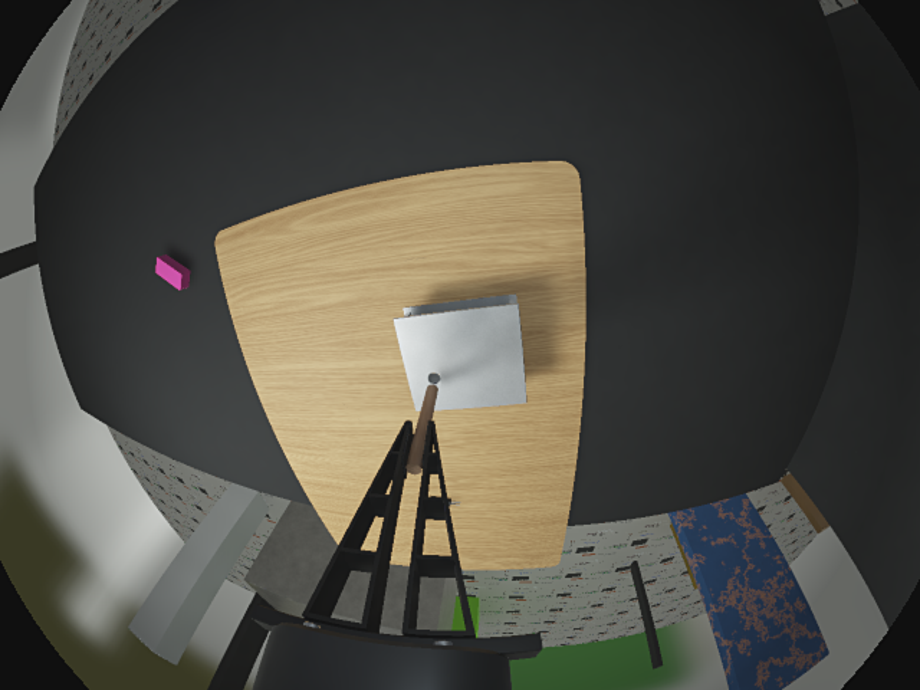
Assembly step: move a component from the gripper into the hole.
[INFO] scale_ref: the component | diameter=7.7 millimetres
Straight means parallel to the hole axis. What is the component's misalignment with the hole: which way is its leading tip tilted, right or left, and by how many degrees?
Left, 3 degrees
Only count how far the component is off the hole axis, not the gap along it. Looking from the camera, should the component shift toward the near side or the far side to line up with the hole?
Near side
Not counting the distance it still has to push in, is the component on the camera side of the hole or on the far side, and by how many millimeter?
On the far side, 3.2 mm.
